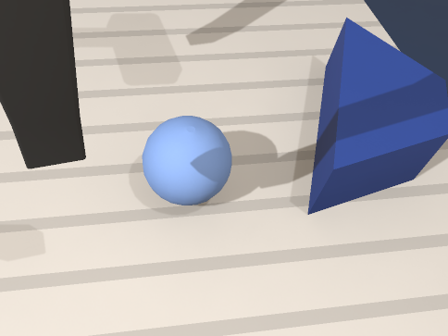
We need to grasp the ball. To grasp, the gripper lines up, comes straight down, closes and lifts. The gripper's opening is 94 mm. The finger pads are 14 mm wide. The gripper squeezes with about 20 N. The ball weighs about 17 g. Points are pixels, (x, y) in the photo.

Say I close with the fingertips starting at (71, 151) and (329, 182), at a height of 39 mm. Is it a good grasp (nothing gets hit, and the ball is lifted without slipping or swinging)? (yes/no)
no
